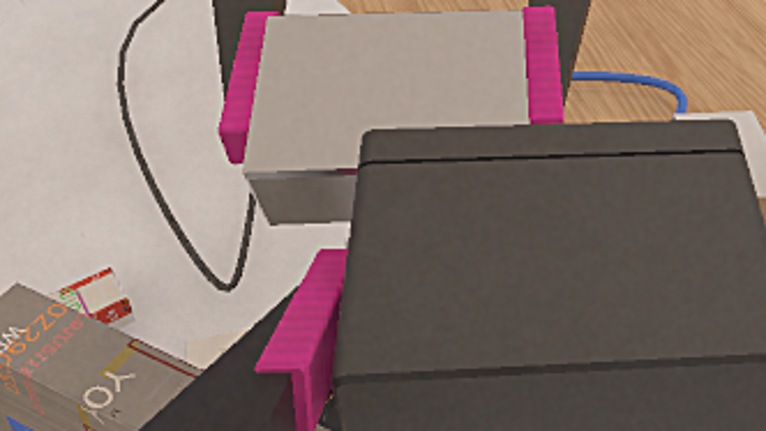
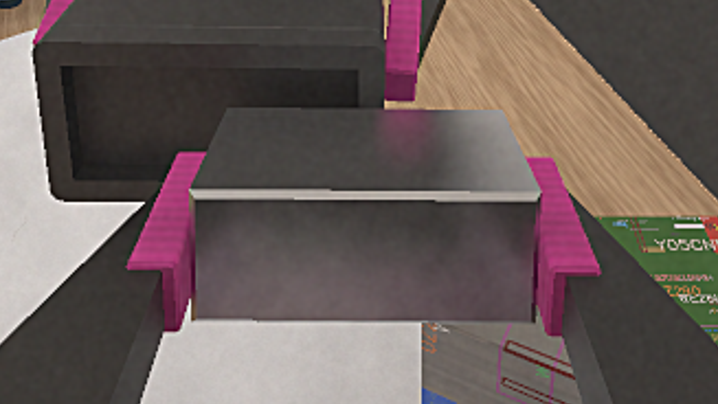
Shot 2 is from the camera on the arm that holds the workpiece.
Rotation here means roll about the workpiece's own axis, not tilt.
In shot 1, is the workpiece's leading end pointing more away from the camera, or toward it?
toward
